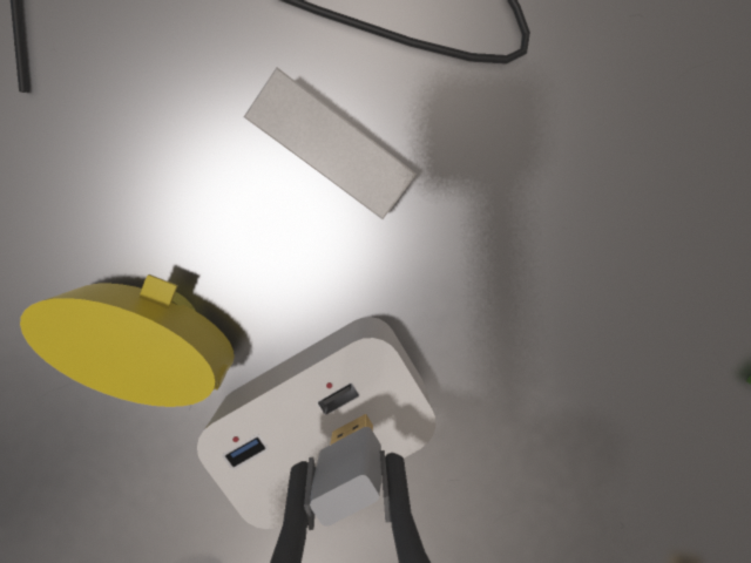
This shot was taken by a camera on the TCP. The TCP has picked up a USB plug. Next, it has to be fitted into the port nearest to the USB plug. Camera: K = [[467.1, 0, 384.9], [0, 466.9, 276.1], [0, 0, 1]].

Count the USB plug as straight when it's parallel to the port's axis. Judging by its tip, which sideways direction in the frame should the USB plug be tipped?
Left
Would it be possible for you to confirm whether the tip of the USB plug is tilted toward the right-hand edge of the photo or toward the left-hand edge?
It is tilted toward the right-hand edge.
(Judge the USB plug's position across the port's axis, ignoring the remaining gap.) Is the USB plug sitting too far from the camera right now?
Yes
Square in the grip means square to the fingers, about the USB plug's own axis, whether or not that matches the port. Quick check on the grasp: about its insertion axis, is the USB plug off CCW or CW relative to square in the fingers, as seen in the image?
CCW
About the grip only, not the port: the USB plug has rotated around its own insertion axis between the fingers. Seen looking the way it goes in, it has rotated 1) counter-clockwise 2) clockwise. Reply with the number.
1
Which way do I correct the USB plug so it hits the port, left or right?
left
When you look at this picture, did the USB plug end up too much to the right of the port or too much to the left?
right
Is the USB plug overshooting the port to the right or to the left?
right
